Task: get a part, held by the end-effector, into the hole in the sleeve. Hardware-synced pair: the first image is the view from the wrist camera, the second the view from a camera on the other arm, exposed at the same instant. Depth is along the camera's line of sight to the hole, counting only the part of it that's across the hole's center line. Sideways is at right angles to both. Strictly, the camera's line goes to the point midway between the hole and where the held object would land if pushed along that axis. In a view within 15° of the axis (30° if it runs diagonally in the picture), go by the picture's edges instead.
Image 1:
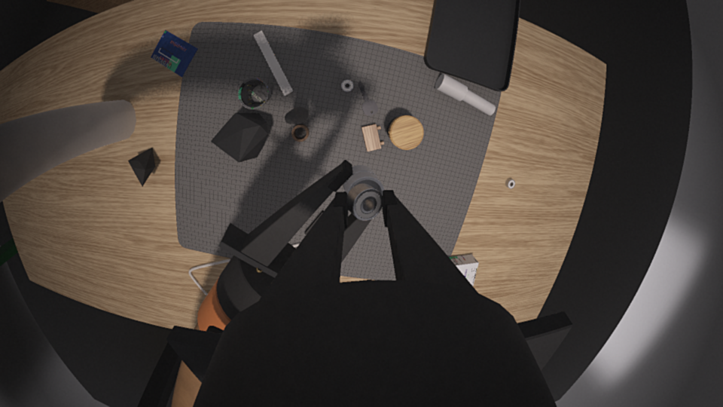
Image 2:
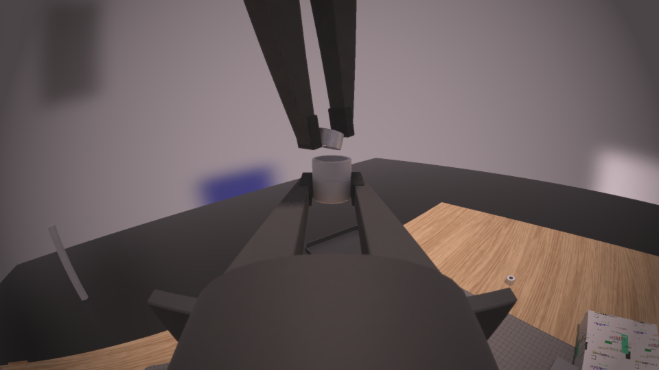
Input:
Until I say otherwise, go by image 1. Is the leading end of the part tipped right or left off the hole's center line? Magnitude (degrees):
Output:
16° left

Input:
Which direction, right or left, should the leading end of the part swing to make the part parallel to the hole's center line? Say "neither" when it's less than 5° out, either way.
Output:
Right

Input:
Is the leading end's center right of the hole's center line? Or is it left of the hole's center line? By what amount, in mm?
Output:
3.9 mm left

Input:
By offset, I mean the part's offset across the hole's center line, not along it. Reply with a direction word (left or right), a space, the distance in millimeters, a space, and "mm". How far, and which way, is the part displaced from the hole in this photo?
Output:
left 3.9 mm

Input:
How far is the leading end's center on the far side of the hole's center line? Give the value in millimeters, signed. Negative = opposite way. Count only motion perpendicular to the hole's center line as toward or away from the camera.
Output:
-2.6

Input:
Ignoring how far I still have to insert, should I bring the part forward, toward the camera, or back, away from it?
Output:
I should bring it back.

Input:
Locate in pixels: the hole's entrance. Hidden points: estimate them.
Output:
[366, 194]

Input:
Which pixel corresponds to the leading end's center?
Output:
[360, 199]

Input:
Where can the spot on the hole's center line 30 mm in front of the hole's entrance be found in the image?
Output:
[378, 219]

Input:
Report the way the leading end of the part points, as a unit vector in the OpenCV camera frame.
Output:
[-0.47, -0.36, 0.80]

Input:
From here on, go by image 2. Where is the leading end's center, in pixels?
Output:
[324, 146]

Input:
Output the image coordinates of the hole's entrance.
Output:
[331, 158]

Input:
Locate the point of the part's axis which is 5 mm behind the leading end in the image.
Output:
[326, 137]

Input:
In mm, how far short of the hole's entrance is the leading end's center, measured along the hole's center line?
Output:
7.1 mm

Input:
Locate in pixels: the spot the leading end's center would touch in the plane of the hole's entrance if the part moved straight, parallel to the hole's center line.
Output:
[324, 159]

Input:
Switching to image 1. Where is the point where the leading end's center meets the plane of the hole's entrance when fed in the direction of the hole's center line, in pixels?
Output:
[358, 194]

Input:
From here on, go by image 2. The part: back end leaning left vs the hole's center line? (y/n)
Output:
No

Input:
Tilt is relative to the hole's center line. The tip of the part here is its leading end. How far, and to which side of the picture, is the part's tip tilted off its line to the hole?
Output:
12° to the left
